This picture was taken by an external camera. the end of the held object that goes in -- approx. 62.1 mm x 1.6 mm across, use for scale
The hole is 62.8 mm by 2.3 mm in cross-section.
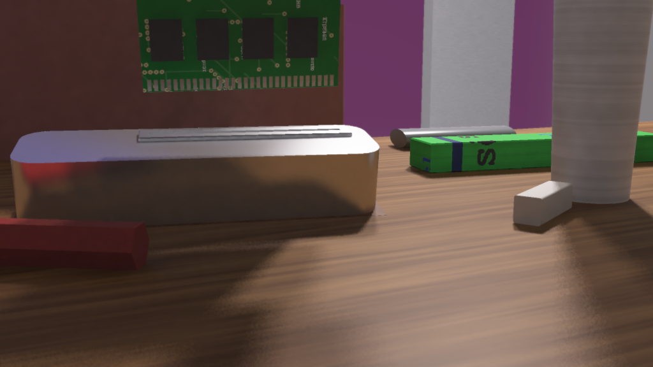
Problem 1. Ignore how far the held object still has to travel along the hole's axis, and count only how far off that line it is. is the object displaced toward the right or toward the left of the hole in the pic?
toward the left
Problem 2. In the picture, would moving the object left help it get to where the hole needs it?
No
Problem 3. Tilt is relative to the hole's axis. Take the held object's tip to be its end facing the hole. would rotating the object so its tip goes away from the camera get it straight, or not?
no
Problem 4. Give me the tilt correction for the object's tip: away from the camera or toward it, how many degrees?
Toward the camera, 3°
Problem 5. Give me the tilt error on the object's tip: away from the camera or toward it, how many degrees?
Away from the camera, 3°
